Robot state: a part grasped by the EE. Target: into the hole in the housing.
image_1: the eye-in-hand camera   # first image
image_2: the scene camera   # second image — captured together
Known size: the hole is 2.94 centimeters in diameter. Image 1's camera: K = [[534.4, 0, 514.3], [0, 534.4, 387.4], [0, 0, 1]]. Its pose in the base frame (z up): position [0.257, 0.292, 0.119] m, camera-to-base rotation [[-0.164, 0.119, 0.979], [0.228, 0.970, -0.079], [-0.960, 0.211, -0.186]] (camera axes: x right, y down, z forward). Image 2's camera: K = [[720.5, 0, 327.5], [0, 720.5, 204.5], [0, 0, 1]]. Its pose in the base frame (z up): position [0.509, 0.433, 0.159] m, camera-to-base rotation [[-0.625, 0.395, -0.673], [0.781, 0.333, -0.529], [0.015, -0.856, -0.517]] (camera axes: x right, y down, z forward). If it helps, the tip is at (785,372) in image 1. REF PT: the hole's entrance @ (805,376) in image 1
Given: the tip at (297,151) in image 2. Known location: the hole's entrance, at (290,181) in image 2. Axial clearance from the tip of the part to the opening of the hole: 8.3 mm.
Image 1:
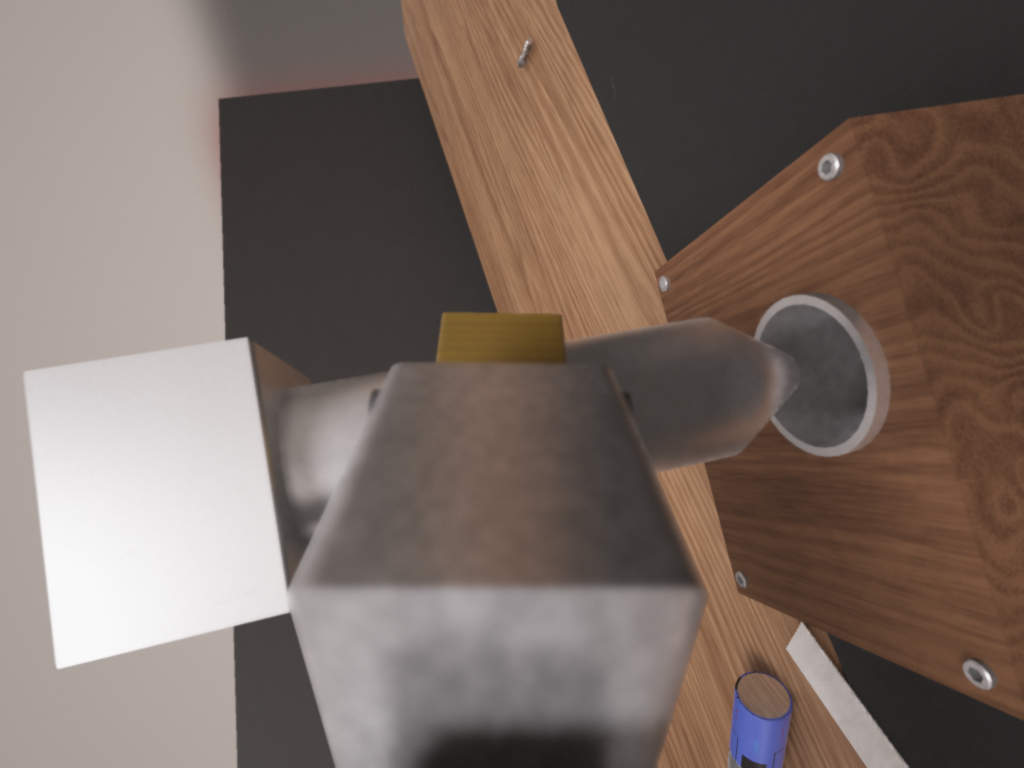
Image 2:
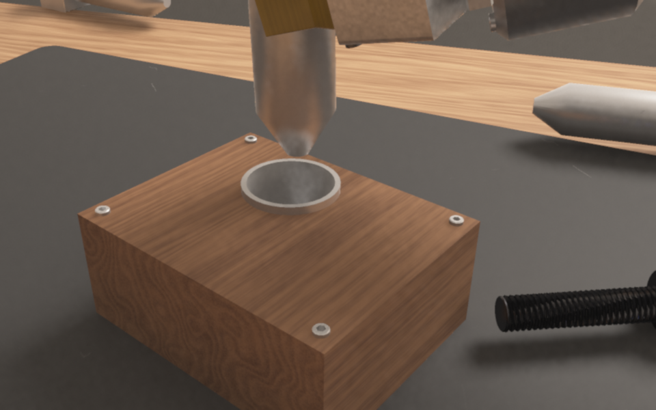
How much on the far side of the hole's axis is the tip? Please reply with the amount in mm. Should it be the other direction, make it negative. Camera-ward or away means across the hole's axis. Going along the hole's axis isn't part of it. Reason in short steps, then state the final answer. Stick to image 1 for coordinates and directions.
Image 1: tip at (785,372), hole at (805,376)
Image 2: tip at (297,151), hole at (290,181)
Let g be the gap along the axis, d the offset away from image 1's camera, and s the offset downward in image 1
s ≈ -1.6 mm
In image 1 it looks 3.0 mm out along the axis: 0.78 g + 0.63 d + 0.01 s = 3.0
In image 2 it looks 9.8 mm out along the axis: 0.87 g - 0.37 d - 0.32 s = 9.8
Solving: g = 8.3 mm, d = -5.5 mm
Final answer: -5.5

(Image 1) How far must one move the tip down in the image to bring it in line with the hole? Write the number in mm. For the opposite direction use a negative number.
1.6

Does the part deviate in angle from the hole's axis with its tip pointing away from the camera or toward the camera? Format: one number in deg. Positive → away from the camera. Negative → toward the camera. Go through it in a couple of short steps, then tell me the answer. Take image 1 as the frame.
If it were straight, the part would be seen about 53° from end-on
It's seen about 53° from end-on
Its back end leans 53 - 53 = 0°
Final answer: 0

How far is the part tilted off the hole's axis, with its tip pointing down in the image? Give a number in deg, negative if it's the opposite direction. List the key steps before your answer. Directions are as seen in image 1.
Tip at (785,372)
50 mm back along its center line: (531,423)
If it were straight, that would be at (533,432)
The difference has a component of 9.7 px up in the image
At about 5.84 px/mm, that's 9.7 / 5.84 = 1.7 mm
Its back end leans asin(1.7 / 50) = 2° that way, so its tip points down in the image
Final answer: 2

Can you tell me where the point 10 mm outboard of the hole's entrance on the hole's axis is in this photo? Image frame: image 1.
(762,387)

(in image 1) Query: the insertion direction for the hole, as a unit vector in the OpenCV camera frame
[0.96, -0.21, 0.19]

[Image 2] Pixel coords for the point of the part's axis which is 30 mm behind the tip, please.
(294,64)

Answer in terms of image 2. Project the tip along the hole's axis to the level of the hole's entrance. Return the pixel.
(297,173)

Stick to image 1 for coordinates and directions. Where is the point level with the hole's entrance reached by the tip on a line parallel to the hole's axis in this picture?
(823,363)

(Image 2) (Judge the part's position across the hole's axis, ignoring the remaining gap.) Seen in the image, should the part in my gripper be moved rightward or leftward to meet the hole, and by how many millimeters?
Leftward, 2.3 mm

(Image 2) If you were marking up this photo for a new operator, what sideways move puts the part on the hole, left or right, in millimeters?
Left, 2.3 mm
